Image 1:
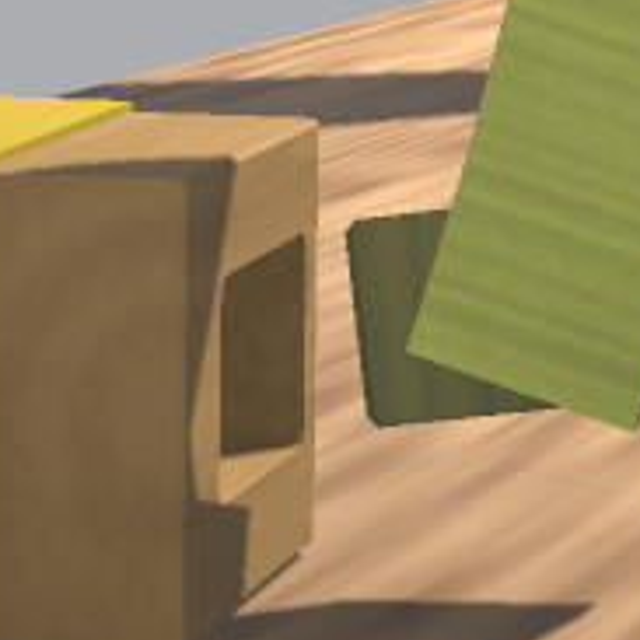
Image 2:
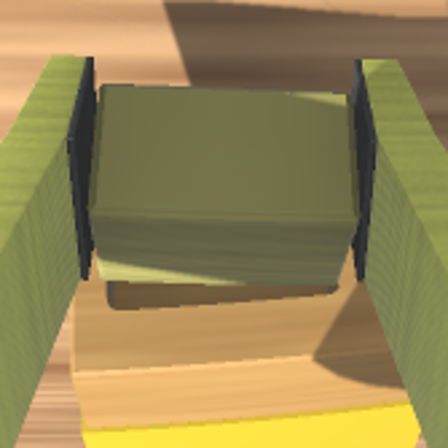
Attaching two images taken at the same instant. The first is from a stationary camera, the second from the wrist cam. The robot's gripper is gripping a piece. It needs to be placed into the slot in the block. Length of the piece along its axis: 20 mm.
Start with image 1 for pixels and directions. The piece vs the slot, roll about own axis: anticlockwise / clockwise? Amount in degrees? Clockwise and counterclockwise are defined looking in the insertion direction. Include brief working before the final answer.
Across its leading end, its midline runs from (386, 227) to (408, 406)
Matched to the slot, that would run from (384, 228) to (410, 405)
So it's rolled about 5° clockwise
Answer: clockwise, 5 degrees

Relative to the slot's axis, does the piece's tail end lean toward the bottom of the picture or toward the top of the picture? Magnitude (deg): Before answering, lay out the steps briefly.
Leading end at (397, 317)
10 mm back along its center line: (512, 304)
If it were straight, that would be at (514, 322)
The difference has a component of 18.2 px toward the top of the picture
At about 11.9 px/mm, that's 18.2 / 11.9 = 1.5 mm
Its tail end leans asin(1.5 / 10) = 9° that way, so its leading end points toward the bottom of the picture
Answer: up, 9 degrees

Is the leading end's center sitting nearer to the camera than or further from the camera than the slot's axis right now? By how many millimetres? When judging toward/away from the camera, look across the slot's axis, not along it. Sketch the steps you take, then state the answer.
Image 1: leading end at (397, 317), slot at (264, 364)
Image 2: leading end at (219, 225), slot at (219, 244)
Let g be the gap along the axis, d the offset away from image 1's camera, and s the offset downward in image 1
s ≈ -4.6 mm
In image 1 it looks 11.1 mm out along the axis: 0.98 g + 0.22 d = 11.1
In image 2 it looks 0.1 mm across the axis (right is positive): -1.0 d + 0.09 s = 0.1
Solving: g = 11.4 mm, d = -0.5 mm
Answer: nearer, 0.5 mm

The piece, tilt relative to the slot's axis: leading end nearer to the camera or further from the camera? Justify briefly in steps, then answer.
If it were straight, the piece would be seen about 79° from end-on
It's seen about 76° from end-on
Its tail end leans 79 - 76 = 3° nearer to the camera, so its leading end points further from the camera
Answer: further
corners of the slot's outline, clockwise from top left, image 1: (221, 277), (306, 230), (303, 445), (219, 508)
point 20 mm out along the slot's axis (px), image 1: (495, 375)
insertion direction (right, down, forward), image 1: [-0.98, -0.05, 0.21]
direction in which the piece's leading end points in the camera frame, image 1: [-0.96, 0.10, 0.27]
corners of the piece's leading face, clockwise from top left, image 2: (114, 169), (325, 176), (330, 282), (107, 276)
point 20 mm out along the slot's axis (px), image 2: (216, 156)
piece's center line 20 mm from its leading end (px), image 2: (225, 149)
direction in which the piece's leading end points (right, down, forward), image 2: [-0.09, 0.59, 0.80]
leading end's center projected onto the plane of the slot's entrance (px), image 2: (220, 272)
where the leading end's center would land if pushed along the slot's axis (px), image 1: (265, 311)

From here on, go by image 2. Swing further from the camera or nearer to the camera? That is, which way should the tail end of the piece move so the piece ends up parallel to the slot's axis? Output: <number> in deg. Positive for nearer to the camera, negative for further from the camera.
-9

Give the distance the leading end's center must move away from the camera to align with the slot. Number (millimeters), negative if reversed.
4.6
